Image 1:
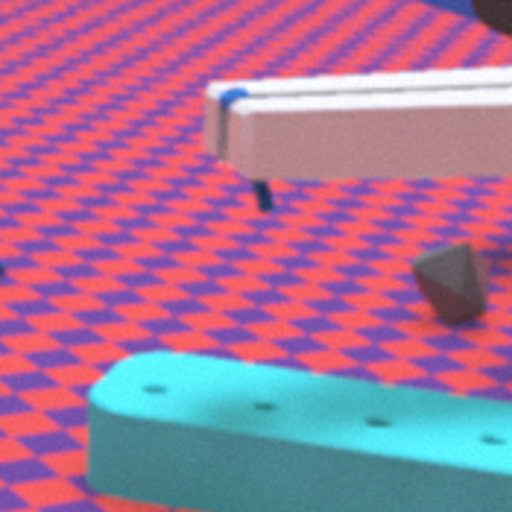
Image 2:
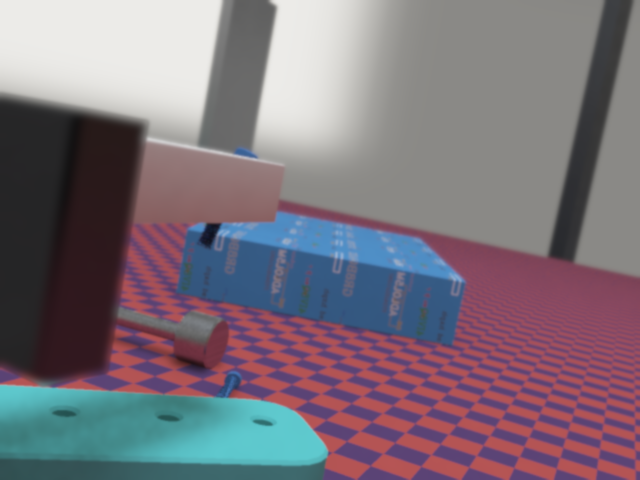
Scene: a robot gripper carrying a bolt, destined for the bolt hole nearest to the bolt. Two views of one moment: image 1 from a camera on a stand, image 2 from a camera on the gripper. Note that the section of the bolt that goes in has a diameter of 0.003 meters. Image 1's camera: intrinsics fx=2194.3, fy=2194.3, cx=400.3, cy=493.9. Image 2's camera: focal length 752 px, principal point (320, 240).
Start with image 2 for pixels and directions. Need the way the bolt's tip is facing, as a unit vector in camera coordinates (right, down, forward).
[-0.41, 0.90, -0.15]
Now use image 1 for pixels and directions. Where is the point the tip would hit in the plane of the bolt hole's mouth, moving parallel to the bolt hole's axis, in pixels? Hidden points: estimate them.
(256, 406)
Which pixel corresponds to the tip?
(268, 210)
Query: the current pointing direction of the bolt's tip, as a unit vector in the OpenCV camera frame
[0.25, 0.86, 0.43]
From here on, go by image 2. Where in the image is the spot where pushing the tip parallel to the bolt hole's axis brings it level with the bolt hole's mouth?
(174, 413)
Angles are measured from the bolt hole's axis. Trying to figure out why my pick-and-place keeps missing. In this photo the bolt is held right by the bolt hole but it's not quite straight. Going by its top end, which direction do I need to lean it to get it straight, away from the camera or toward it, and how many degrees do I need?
Toward the camera, 12°
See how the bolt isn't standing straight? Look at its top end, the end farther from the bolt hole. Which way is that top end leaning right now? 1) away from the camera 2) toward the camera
1
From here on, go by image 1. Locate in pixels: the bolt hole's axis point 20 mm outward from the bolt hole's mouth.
(273, 285)
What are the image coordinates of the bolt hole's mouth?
(265, 404)
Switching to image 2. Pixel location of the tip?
(203, 246)
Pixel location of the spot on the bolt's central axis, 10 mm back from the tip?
(226, 198)
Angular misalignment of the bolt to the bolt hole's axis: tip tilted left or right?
left
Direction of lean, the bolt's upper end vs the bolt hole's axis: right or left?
right
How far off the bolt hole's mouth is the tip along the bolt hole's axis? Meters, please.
0.0322 m
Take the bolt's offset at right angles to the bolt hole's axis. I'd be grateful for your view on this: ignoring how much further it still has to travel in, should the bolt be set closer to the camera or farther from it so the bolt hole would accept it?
closer
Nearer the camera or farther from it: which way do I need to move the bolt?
Nearer the camera.
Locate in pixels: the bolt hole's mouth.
(168, 415)
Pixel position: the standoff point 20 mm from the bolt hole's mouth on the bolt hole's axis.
(186, 312)
